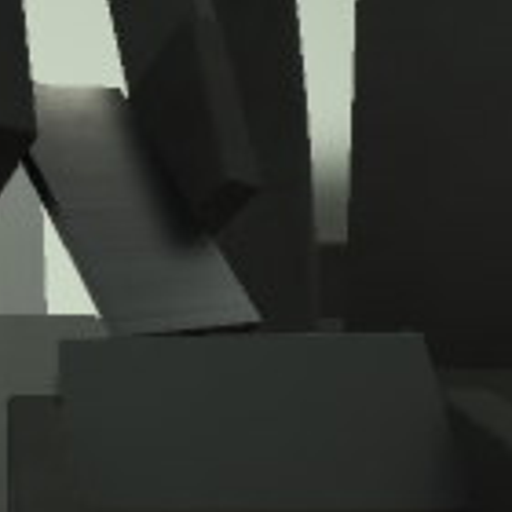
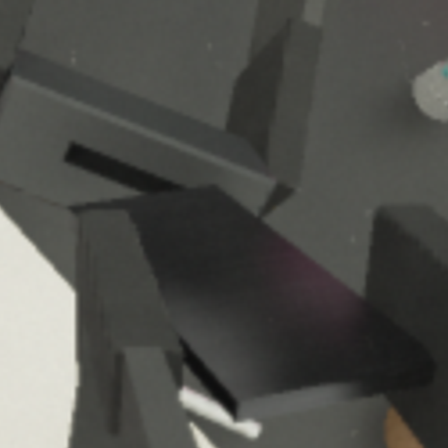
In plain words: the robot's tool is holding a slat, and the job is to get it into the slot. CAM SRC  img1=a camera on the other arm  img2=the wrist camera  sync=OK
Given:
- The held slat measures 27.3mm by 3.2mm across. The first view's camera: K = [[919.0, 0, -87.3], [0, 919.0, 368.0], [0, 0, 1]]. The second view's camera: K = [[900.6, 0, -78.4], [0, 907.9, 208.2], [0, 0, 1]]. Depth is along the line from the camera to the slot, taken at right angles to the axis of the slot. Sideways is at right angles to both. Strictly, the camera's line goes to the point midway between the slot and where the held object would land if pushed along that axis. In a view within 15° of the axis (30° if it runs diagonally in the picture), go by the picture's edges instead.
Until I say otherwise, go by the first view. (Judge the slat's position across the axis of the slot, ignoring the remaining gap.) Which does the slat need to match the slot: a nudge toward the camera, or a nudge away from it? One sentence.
It needs a nudge toward the camera.
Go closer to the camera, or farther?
Closer.
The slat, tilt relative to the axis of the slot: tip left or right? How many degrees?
19 degrees right
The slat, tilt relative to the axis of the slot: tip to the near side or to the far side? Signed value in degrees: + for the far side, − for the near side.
+8
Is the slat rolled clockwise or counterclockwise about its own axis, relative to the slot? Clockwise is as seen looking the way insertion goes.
counterclockwise
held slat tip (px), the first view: (192, 335)
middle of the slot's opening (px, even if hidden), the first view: (202, 363)
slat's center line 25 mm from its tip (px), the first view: (123, 213)
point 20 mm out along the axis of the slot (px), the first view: (186, 256)
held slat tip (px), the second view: (140, 202)
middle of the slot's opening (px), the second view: (139, 180)
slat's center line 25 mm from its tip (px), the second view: (215, 272)
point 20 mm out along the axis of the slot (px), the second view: (152, 222)
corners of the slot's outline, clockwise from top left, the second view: (71, 141), (218, 200), (207, 219), (62, 160)
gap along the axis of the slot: 6 mm
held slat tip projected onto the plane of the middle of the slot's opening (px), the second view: (137, 190)
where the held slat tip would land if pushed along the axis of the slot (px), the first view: (197, 369)
